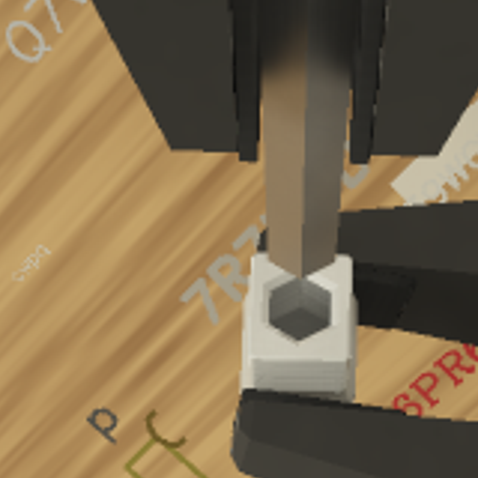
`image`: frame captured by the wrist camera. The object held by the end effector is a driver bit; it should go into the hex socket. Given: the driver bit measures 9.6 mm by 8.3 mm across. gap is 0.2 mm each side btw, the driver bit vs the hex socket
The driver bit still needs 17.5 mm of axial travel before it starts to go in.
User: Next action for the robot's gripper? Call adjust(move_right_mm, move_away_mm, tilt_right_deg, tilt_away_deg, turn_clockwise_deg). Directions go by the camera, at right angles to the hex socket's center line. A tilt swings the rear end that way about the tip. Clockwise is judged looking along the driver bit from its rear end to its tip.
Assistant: adjust(0.0, 0.1, 0, 0, 0)
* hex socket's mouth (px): (300, 305)
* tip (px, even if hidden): (301, 245)
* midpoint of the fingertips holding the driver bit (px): (305, 93)
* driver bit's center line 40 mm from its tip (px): (307, 40)
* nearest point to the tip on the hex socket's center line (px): (301, 245)
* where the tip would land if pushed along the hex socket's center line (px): (300, 305)
